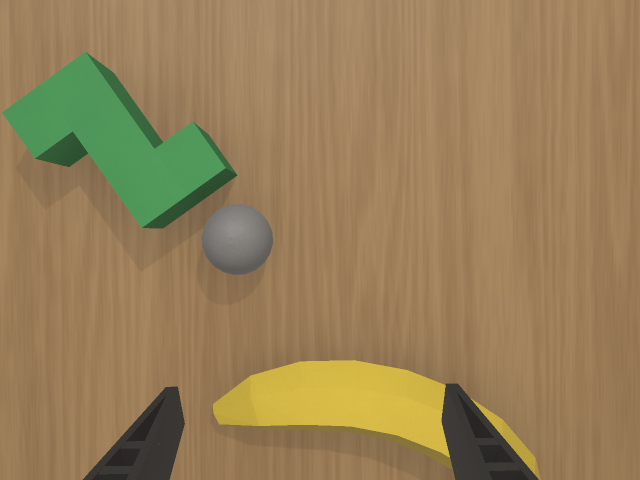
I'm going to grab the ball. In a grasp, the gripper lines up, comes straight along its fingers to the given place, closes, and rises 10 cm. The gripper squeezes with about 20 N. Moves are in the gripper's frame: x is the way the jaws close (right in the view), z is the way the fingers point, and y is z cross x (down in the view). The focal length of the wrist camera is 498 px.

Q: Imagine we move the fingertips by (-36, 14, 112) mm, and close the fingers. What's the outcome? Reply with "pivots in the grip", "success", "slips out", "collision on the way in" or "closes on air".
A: success

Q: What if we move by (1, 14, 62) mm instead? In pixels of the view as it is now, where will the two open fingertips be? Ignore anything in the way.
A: (232, 311) and (406, 309)

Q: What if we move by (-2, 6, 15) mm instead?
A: (191, 381) and (423, 379)
